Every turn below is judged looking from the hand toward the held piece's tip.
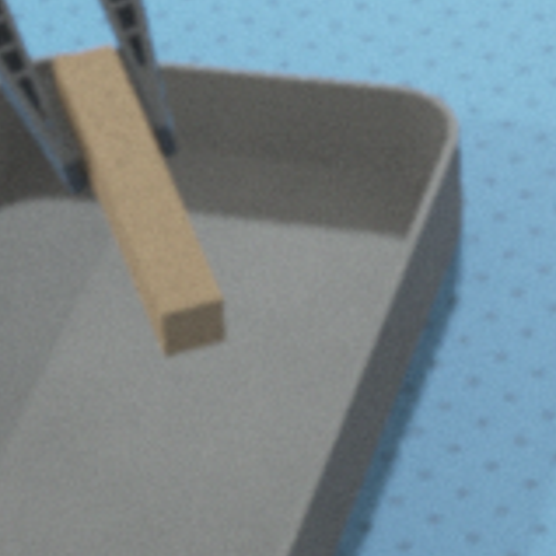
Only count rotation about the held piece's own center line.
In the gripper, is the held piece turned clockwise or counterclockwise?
counterclockwise
